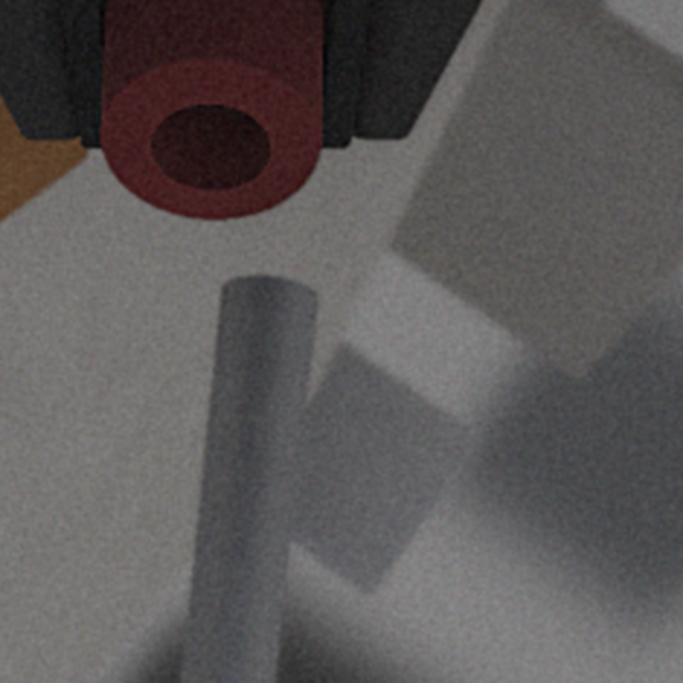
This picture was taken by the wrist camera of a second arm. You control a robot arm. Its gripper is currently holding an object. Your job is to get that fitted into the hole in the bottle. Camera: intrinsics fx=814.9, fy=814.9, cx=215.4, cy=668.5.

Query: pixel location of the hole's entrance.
(211, 150)
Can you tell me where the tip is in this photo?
(270, 294)
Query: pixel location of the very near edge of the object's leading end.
(271, 275)
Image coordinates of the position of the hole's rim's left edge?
(151, 149)
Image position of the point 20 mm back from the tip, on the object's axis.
(235, 611)
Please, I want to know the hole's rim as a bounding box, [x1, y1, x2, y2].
[151, 104, 270, 190]
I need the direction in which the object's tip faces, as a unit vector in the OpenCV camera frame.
[0.11, -0.99, -0.10]
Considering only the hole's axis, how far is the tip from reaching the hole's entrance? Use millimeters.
11.1 mm
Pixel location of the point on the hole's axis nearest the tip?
(206, 310)
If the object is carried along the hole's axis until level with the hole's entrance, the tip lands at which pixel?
(273, 128)
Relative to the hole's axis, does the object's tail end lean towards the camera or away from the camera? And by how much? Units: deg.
Away, 11 degrees
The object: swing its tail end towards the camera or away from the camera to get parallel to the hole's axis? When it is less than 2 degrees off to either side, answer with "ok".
Towards
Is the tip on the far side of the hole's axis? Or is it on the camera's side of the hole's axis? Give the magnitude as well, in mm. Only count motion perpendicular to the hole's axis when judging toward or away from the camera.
Camera's side, 2.0 mm
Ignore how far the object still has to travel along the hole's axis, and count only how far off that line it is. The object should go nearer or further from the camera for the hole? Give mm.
Further, 2.0 mm.
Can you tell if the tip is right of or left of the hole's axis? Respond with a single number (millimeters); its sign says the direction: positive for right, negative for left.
4.0
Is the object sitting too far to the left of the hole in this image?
No
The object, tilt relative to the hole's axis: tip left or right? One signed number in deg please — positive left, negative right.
-5
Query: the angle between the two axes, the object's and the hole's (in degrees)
12 degrees
